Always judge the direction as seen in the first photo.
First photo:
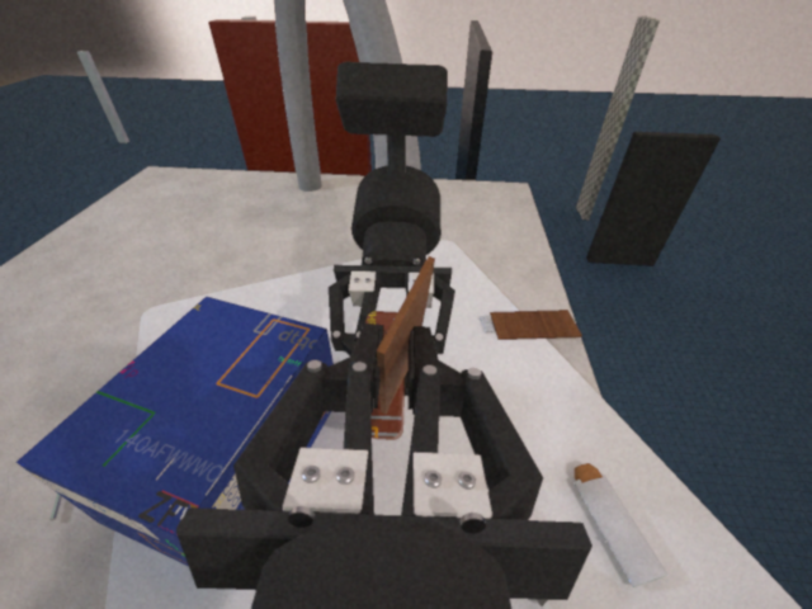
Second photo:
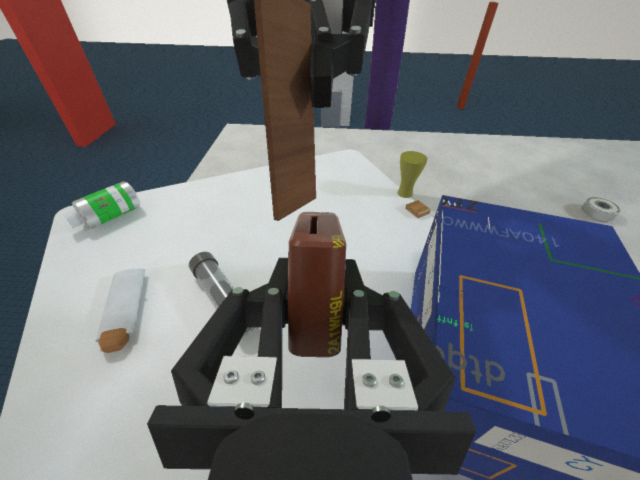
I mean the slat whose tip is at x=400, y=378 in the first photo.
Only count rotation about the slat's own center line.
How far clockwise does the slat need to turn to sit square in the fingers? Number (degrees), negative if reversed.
-23
